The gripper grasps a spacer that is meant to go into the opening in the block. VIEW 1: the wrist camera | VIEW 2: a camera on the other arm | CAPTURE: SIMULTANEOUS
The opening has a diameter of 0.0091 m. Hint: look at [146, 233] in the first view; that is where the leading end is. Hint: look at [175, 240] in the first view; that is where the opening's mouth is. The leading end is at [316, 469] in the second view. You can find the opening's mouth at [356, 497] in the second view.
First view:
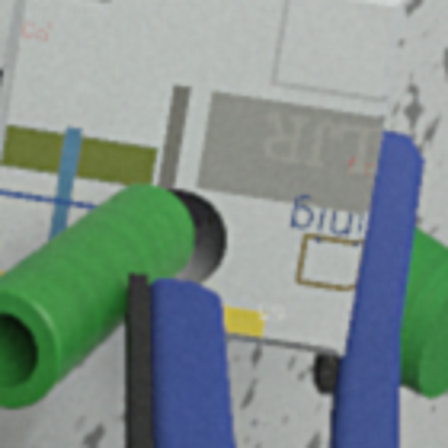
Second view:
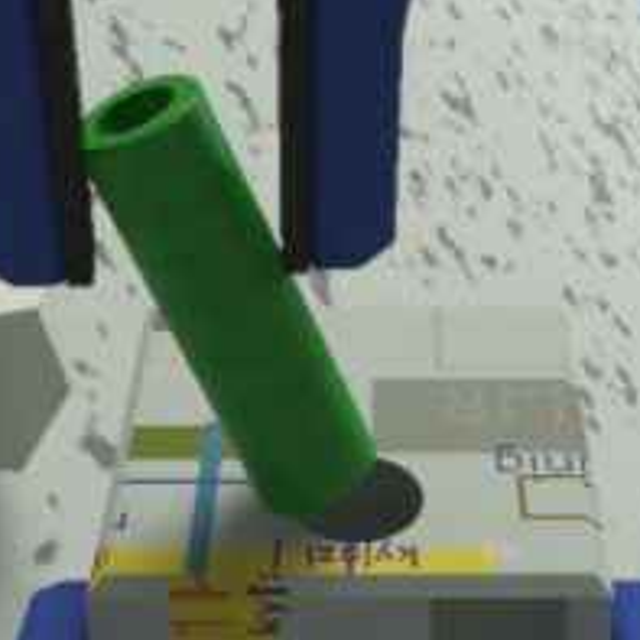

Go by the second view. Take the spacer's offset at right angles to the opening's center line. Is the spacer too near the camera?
No
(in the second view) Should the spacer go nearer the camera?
Yes
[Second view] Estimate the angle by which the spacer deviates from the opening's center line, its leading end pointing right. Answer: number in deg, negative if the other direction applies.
22
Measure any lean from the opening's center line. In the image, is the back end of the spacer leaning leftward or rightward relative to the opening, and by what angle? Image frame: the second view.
Leftward, 22°
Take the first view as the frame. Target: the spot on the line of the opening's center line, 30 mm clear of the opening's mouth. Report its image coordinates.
[191, 393]
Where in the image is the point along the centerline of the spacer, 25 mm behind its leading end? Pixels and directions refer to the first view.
[28, 329]
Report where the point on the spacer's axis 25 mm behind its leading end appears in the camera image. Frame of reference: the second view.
[164, 168]
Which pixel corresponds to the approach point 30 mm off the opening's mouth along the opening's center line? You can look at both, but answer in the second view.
[354, 101]
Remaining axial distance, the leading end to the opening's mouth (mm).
1.7 mm
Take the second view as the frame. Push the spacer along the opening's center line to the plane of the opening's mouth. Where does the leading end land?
[317, 490]
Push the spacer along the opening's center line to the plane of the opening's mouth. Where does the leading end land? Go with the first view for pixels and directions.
[146, 226]
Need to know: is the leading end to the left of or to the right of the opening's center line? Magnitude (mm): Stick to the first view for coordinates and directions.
left, 2.4 mm
